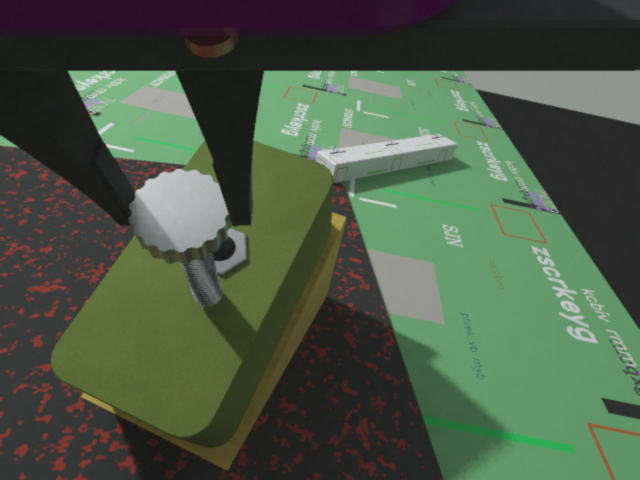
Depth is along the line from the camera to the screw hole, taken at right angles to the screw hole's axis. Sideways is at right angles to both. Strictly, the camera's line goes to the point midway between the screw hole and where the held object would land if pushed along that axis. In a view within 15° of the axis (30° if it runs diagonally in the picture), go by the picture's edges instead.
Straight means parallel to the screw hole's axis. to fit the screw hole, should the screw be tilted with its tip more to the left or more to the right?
right

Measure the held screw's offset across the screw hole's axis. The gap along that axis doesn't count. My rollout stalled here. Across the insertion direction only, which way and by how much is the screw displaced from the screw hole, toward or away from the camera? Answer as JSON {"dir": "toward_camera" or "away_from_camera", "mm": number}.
{"dir": "toward_camera", "mm": 12.2}

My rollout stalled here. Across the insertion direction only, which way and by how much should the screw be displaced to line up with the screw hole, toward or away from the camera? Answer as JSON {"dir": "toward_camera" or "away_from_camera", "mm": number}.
{"dir": "away_from_camera", "mm": 12.2}

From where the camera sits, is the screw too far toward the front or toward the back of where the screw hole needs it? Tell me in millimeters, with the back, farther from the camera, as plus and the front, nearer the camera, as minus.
-12.2 mm

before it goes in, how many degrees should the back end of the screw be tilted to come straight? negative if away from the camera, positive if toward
-3°

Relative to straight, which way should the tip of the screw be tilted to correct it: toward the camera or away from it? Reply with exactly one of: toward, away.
toward

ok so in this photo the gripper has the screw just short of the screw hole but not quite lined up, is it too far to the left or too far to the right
too far to the left

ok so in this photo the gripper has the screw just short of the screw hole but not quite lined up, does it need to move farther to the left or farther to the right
farther to the right

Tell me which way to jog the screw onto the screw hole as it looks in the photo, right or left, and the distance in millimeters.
Right, 9.0 millimeters
